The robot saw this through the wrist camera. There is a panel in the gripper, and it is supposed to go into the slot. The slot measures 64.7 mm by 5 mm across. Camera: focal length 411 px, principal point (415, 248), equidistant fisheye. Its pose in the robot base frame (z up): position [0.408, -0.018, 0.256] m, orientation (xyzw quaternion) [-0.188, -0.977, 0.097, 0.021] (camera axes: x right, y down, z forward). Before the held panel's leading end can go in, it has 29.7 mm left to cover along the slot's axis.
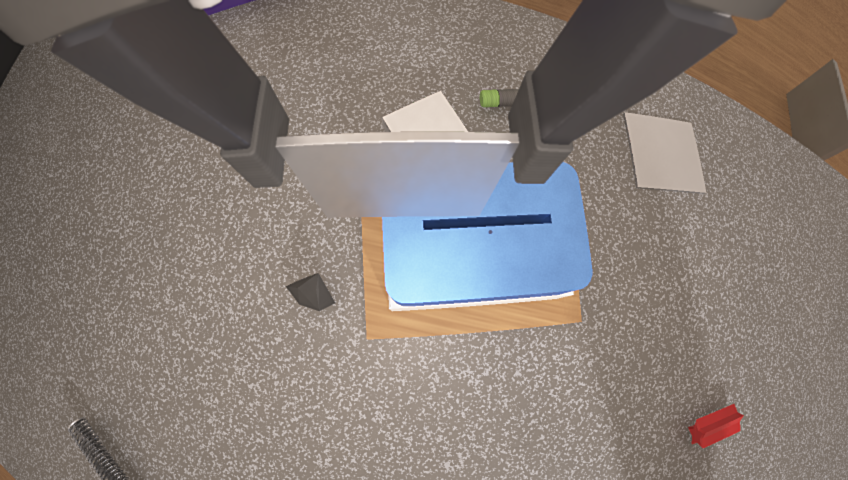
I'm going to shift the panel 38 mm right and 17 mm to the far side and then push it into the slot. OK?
No. Twist the panel 2.9° counterclockwise, as seen from its rear end. Then make that move, and guide it straight in.
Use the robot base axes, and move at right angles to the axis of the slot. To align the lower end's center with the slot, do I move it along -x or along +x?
-x
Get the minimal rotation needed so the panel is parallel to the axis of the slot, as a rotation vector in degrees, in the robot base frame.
[0, 0, 0]
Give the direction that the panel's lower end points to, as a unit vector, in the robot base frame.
[0.00, 0.00, -1.00]
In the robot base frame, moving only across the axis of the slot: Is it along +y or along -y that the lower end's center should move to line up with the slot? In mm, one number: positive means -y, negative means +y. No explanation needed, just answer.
-11
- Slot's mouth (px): (489, 221)
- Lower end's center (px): (403, 213)
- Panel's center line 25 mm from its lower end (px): (401, 193)
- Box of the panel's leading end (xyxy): [327, 209, 479, 217]
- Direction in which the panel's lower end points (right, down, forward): [0.00, 0.20, 0.98]
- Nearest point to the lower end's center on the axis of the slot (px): (501, 203)
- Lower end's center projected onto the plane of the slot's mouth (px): (404, 230)
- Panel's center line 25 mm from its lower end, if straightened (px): (401, 193)
